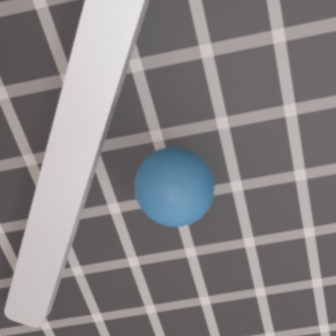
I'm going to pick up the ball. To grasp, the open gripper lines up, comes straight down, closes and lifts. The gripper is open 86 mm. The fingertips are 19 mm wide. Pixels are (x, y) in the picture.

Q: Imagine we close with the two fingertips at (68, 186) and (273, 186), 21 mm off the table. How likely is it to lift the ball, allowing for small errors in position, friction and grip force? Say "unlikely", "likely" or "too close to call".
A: too close to call
